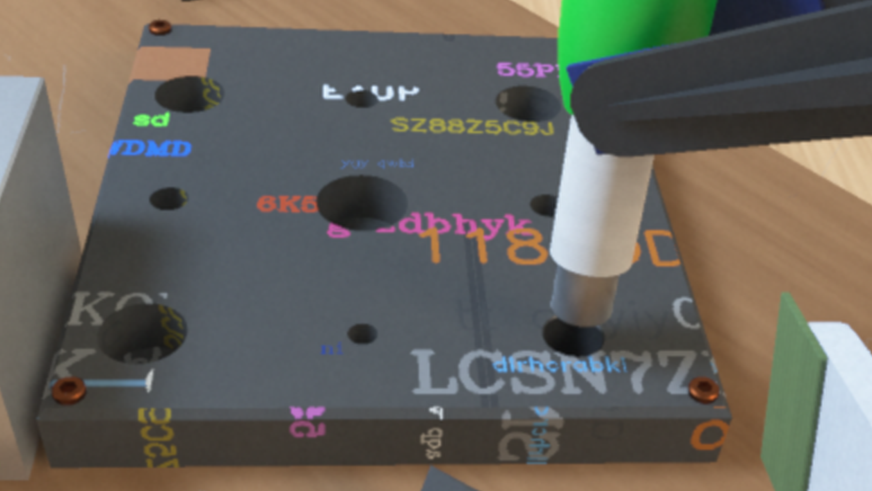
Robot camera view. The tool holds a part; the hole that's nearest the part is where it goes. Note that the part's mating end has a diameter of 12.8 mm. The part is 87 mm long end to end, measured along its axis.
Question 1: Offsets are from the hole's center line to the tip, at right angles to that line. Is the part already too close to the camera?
Yes

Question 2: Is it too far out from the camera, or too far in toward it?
Too far in toward the camera, 2.0 mm.

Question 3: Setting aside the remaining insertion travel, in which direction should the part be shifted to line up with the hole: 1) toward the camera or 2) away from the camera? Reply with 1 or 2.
2

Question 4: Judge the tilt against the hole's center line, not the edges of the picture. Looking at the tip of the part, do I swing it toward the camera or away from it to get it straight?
Away

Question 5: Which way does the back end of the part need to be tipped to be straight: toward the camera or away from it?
The back end needs to be tipped toward the camera.
